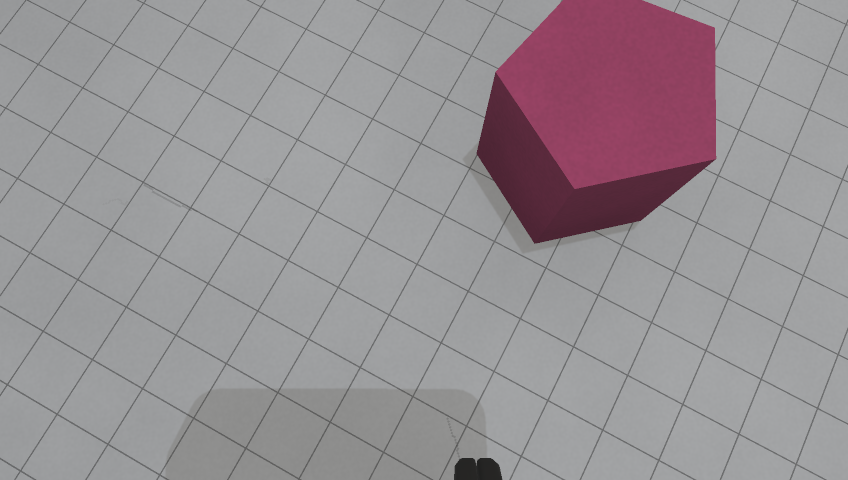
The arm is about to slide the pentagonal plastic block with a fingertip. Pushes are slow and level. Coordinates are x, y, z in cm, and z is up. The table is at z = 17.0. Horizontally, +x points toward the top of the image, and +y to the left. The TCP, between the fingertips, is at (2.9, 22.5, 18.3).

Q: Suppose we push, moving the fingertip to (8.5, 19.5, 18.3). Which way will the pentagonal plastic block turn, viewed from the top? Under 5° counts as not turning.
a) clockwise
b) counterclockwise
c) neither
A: b

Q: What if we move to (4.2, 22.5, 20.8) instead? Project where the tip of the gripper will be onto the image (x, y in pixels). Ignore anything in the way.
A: (488, 390)

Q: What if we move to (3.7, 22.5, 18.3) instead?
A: (475, 425)

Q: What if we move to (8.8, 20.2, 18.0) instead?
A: (585, 151)

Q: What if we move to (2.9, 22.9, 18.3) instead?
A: (451, 469)
